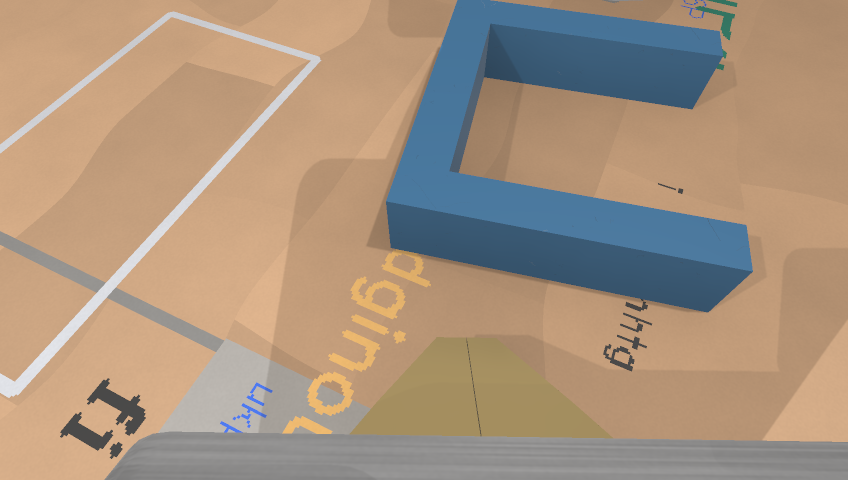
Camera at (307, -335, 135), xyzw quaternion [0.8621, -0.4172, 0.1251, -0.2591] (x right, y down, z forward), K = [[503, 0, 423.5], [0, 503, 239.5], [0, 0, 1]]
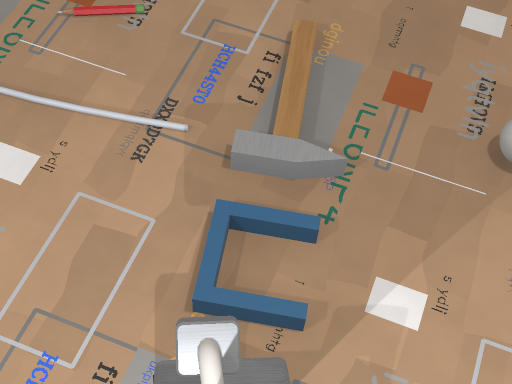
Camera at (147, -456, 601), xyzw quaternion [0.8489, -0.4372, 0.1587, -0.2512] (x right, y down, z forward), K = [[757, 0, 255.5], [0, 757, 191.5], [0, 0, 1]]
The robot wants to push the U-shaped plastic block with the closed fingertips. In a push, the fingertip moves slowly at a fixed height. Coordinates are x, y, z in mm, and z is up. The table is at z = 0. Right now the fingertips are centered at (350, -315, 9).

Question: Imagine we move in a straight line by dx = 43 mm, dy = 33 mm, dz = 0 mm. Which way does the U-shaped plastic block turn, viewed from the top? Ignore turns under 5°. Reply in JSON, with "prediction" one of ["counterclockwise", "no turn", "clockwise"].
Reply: {"prediction": "clockwise"}

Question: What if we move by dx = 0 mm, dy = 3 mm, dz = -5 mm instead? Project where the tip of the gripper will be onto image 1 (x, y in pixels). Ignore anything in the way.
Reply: (453, 357)

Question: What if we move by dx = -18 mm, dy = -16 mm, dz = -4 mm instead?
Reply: (476, 460)

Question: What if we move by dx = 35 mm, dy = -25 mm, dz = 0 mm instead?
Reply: (613, 314)
